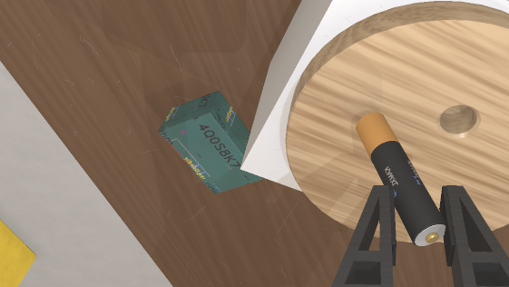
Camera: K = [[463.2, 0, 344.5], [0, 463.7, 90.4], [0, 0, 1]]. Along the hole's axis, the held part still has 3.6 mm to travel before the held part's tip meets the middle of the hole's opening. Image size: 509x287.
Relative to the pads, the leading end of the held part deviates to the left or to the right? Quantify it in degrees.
left, 22°
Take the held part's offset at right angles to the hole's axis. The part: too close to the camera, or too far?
Too close
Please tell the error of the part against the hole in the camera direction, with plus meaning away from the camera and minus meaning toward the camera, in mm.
-8 mm
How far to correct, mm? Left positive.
-29 mm
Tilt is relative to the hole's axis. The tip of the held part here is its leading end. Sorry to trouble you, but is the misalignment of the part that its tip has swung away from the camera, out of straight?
No
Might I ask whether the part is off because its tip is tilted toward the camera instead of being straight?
Yes
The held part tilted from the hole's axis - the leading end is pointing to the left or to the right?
left
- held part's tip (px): (370, 123)
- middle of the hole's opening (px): (458, 122)
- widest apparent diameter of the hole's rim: 38 px
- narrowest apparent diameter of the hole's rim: 28 px
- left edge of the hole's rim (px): (440, 124)
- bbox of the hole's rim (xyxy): [440, 107, 477, 135]
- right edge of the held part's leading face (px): (383, 117)
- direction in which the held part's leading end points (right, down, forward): [-0.34, -0.64, 0.69]
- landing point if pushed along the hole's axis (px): (369, 116)
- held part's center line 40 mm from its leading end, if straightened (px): (373, 221)
